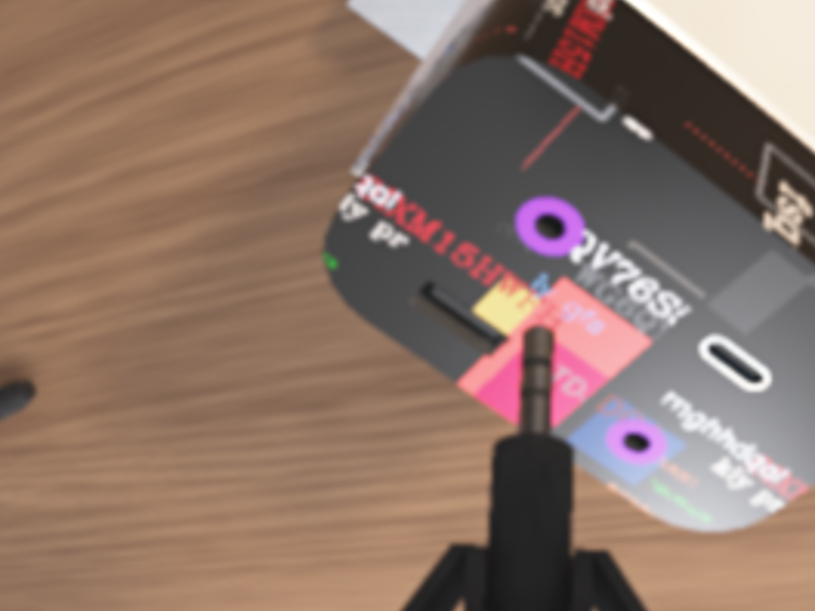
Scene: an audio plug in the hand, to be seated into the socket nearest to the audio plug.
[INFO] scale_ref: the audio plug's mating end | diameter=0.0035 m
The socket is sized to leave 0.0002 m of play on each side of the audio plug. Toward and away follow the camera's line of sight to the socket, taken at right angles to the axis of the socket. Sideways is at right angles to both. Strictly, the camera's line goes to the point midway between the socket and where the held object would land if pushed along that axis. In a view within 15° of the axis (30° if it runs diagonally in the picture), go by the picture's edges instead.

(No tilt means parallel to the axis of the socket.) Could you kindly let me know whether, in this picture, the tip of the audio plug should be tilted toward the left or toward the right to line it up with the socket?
The tip should be tilted toward the right.

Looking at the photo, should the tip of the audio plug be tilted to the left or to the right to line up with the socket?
To the right.

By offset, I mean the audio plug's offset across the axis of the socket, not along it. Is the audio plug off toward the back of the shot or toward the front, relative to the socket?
Toward the back

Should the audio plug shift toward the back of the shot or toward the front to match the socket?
Toward the front

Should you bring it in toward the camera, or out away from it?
In toward the camera

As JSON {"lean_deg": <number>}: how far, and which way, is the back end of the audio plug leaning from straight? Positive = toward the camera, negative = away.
{"lean_deg": -15.1}

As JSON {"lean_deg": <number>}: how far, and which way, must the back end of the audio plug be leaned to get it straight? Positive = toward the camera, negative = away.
{"lean_deg": 15.1}

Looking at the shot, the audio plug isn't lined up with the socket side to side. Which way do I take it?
Left

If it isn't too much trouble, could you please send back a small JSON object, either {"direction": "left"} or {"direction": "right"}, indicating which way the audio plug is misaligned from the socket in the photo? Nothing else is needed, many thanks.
{"direction": "right"}

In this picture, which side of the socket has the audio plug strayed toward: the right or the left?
It has strayed toward the right.
